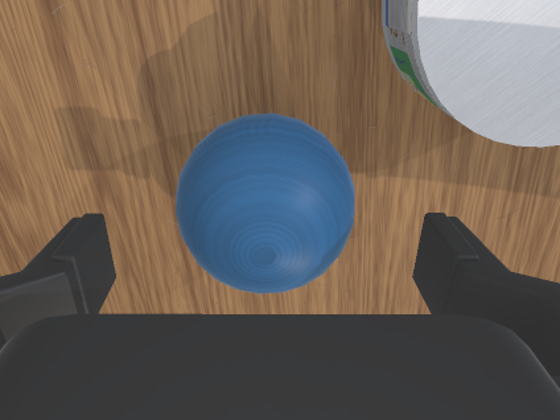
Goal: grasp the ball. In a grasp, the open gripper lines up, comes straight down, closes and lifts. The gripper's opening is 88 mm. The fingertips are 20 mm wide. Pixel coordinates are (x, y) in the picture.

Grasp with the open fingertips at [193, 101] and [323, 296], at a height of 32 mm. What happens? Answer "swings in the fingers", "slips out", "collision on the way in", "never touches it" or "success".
success
